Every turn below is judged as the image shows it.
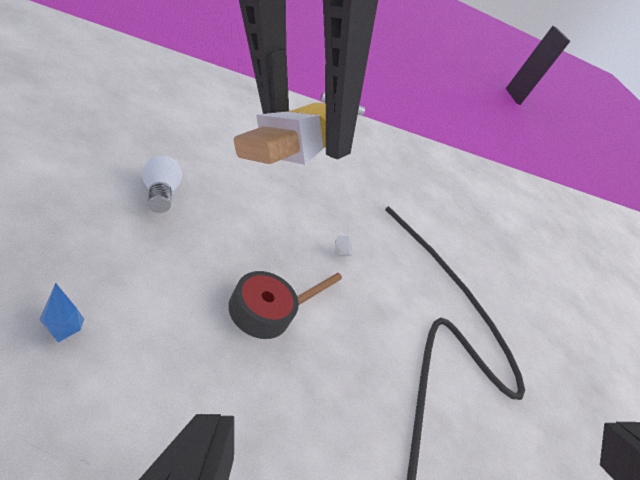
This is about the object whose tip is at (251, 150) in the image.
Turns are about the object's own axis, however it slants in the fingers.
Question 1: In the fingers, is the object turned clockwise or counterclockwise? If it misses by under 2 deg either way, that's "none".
counterclockwise
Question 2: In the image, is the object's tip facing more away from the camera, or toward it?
toward
